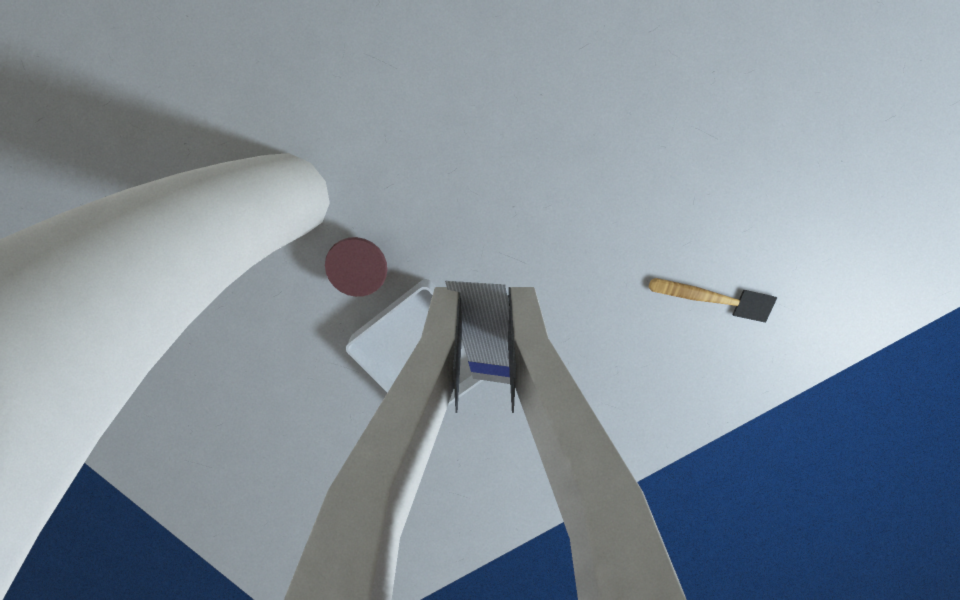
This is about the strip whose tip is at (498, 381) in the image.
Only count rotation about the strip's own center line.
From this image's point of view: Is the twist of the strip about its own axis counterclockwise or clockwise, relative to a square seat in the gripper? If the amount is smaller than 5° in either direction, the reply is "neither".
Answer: Clockwise
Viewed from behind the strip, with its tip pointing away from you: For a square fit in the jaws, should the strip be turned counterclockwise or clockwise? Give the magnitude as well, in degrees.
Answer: 19° counterclockwise
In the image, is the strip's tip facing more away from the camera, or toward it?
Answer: Away
